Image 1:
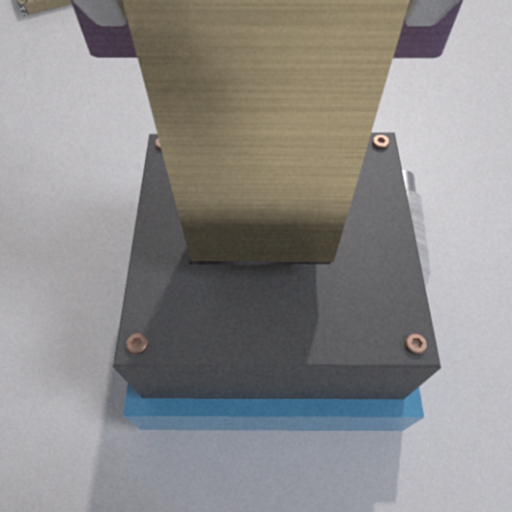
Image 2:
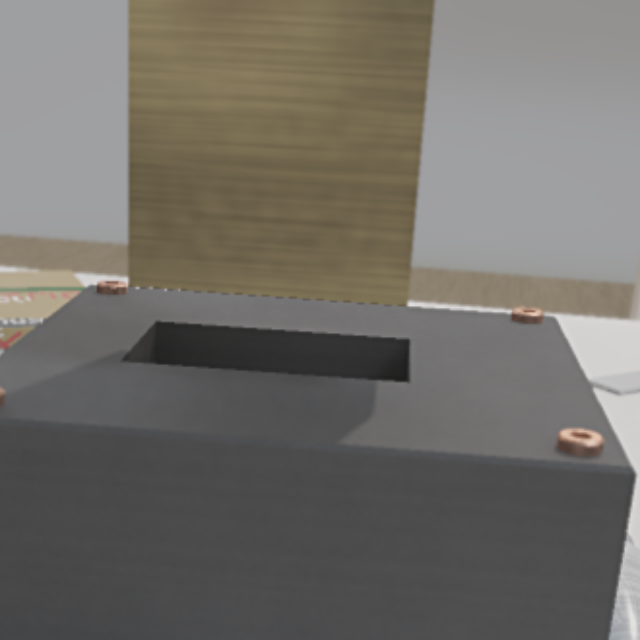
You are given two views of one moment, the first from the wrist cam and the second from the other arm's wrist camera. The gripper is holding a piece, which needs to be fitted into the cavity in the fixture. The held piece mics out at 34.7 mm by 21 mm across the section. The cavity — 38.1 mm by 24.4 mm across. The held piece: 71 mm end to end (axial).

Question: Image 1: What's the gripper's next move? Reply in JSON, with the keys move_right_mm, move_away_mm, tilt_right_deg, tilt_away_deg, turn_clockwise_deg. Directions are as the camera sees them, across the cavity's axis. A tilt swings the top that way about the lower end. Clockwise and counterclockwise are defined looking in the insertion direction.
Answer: {"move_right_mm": -0.7, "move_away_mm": 6.9, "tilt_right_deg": 0, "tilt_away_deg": 0, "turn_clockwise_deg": -1}

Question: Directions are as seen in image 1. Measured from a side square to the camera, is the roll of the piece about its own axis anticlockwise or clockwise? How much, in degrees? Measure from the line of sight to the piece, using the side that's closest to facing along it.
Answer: 0°

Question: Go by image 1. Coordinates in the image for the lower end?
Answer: (262, 225)

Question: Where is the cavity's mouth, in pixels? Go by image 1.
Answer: (259, 226)

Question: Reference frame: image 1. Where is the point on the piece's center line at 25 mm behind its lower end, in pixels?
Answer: (263, 158)

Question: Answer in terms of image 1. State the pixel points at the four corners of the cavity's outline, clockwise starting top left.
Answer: (195, 192), (324, 191), (331, 264), (189, 264)

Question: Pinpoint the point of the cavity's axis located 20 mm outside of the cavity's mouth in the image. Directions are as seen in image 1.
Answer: (260, 181)

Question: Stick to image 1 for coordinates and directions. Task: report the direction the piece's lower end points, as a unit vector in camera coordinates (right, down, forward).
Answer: [0.01, 0.49, 0.87]

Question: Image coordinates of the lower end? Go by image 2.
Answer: (276, 280)

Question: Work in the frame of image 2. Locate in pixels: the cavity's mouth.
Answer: (273, 349)

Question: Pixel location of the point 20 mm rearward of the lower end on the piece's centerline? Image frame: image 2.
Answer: (283, 120)

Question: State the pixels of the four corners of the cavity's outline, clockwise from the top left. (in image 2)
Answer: (155, 321), (410, 338), (410, 382), (119, 361)

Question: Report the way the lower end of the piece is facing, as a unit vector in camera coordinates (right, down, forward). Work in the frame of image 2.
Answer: [-0.05, 0.92, 0.38]

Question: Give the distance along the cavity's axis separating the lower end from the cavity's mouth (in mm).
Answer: 11

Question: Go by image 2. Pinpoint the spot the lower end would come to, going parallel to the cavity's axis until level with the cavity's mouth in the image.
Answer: (272, 362)

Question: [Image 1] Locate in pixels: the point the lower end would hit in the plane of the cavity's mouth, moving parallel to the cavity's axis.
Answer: (262, 247)
